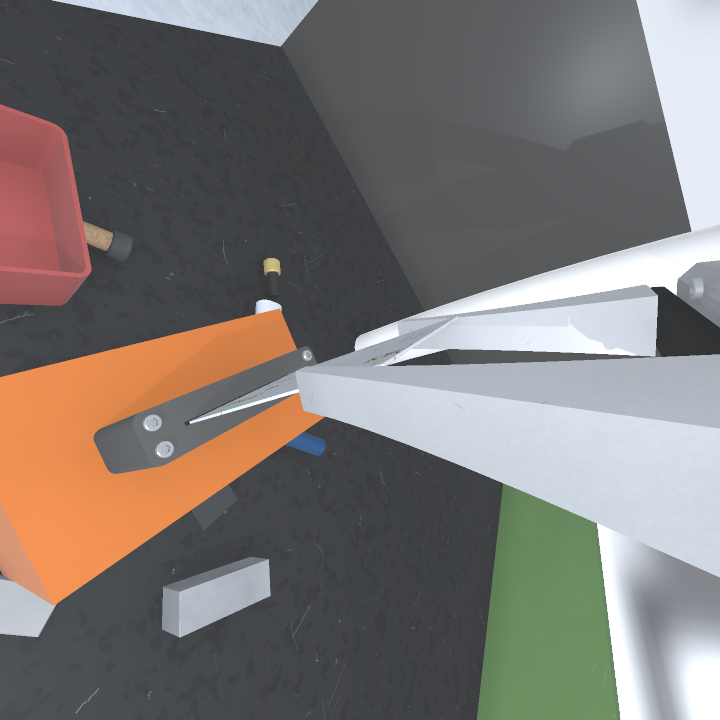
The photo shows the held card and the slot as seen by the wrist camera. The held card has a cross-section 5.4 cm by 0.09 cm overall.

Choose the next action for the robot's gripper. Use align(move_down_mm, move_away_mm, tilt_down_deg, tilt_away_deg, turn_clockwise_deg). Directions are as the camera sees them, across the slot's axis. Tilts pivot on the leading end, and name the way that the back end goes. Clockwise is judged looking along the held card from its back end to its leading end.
align(-0.1, 0.0, 0, 0, 0)
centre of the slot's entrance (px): (244, 395)
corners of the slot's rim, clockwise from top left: (187, 421), (287, 374), (288, 376), (188, 424)
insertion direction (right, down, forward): [-0.77, 0.26, 0.59]
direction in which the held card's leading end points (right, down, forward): [-0.77, 0.25, 0.59]
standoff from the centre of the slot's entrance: 2 mm
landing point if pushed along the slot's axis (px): (244, 395)
